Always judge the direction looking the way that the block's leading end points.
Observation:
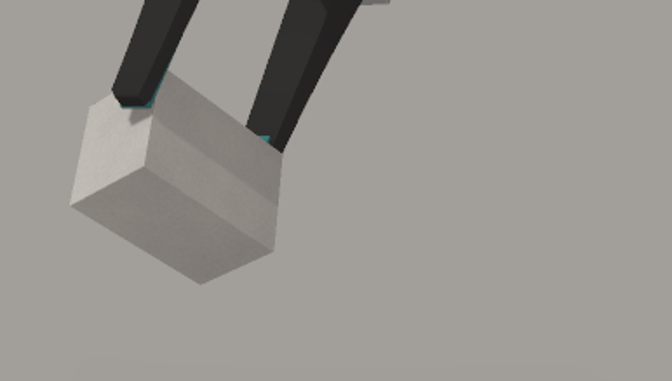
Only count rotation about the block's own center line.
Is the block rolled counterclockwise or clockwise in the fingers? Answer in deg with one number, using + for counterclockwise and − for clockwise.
-19
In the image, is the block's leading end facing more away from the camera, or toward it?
Toward
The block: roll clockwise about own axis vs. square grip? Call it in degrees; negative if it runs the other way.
19
